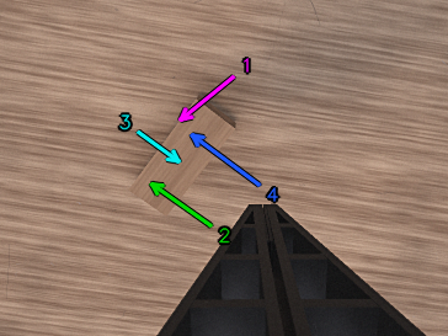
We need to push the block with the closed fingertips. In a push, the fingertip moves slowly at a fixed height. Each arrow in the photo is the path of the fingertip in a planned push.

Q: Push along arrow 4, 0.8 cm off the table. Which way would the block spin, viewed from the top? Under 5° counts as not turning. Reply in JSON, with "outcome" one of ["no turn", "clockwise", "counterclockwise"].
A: {"outcome": "counterclockwise"}
